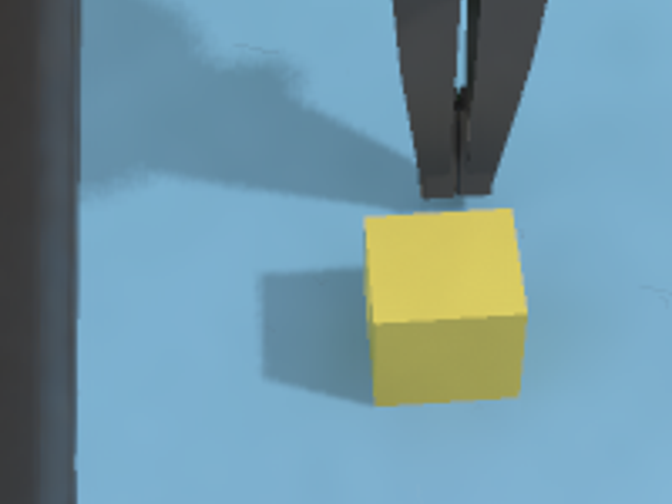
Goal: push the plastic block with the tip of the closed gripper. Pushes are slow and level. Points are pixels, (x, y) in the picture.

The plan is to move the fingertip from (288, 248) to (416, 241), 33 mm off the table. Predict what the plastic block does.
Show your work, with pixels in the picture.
In the picture, it goes mostly right.
The center of mass is at (442, 308). Projected to the push's height, it's at (443, 277).
The push's line passes above the center of mass.
Pushing right, above the center of mass, turns it clockwise.
Answer: It slides, and turns clockwise by about 30° (seen from above).
